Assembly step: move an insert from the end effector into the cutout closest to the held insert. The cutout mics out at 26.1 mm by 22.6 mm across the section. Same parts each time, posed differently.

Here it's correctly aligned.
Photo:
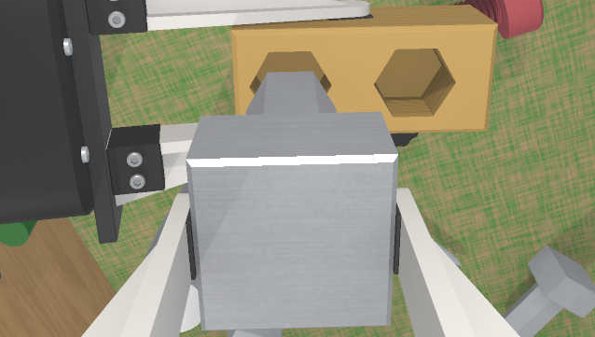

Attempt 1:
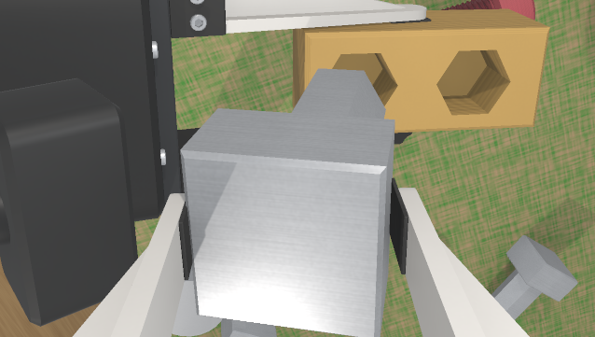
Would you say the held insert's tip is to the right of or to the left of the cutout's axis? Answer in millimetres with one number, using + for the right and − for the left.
-12
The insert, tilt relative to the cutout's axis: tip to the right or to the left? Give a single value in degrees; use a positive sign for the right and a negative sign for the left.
+20
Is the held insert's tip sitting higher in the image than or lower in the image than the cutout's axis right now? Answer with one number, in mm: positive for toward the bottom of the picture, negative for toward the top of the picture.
-4
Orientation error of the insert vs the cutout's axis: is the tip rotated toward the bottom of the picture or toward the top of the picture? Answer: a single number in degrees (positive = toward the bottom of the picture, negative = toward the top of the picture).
-1
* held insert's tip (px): (340, 106)
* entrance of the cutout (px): (359, 87)

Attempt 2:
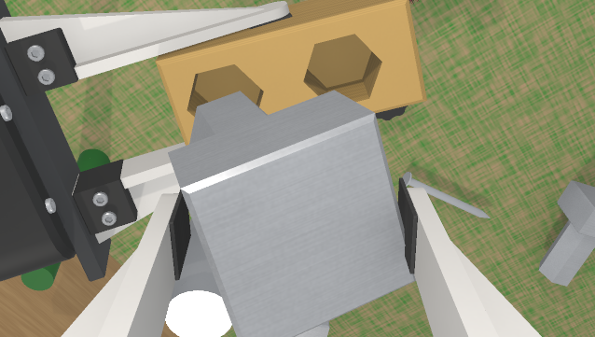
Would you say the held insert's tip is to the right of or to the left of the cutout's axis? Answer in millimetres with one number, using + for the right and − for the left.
+4
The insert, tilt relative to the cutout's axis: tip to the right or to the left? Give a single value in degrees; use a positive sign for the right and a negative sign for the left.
-14
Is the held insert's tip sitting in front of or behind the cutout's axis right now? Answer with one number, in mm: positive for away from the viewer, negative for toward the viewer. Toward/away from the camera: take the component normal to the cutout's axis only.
-2
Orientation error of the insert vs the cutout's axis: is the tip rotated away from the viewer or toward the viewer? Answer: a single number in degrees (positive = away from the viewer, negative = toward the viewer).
+12
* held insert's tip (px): (230, 134)
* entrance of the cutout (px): (225, 100)

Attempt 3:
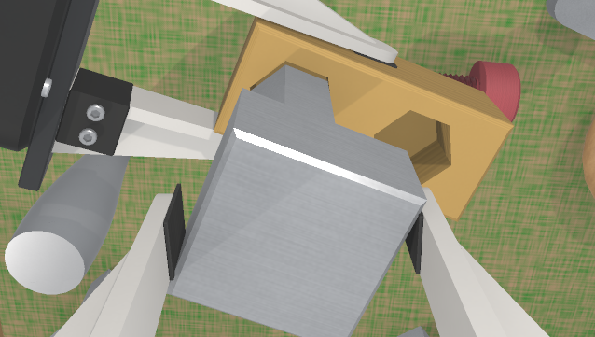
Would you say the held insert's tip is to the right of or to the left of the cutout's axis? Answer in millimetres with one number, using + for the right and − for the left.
0
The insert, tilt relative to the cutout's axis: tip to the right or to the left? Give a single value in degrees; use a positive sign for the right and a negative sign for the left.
0
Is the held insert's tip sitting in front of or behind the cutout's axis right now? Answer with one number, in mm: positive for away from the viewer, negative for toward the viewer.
0
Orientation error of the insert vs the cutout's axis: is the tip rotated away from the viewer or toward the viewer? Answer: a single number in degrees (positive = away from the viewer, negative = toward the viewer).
0
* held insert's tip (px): (291, 107)
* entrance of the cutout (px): (291, 103)

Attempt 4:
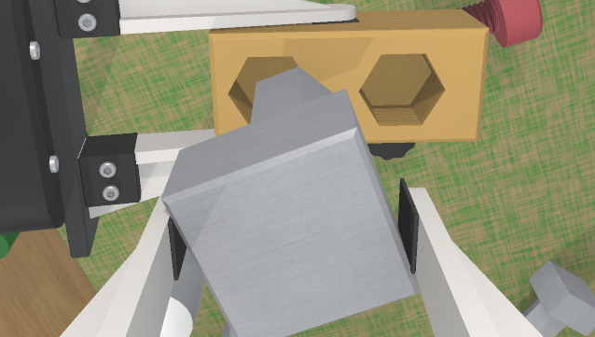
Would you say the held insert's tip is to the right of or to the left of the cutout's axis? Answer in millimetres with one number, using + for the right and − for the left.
+6
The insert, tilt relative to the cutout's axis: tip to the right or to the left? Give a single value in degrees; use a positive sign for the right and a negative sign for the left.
-1
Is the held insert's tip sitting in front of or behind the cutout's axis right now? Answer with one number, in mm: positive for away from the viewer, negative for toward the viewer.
+1
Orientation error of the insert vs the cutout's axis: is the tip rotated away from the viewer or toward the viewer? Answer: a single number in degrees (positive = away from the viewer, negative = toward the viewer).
-1
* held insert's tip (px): (291, 108)
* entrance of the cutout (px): (271, 93)
